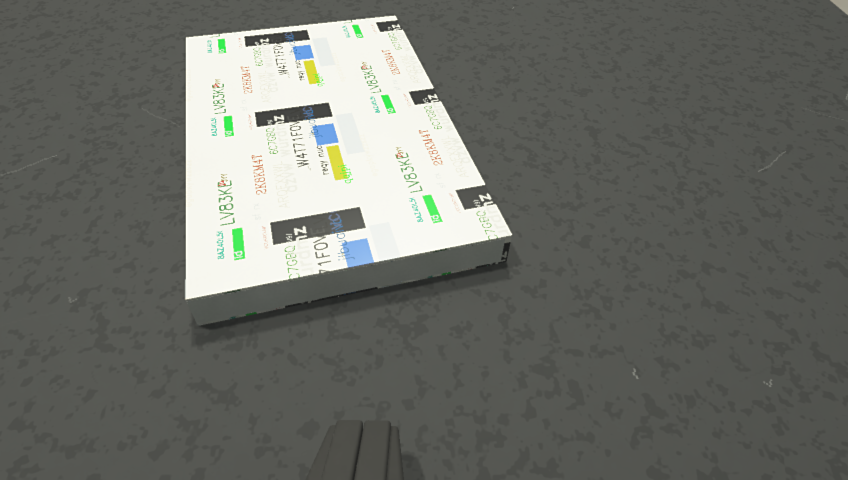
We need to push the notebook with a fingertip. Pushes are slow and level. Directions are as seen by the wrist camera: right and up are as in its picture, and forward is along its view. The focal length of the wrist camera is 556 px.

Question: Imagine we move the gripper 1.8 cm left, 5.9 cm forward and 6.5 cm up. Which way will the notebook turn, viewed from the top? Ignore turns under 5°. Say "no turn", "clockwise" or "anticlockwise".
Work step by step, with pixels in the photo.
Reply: The push goes from (363, 450) to (328, 183).
In the photo, it goes mostly up.
The center of mass is at (321, 132). Projected to the push's height, it's at (320, 128).
The push's line passes through the center of mass.
Pushing up, through the center of mass, slides it with almost no turn.
Answer: no turn
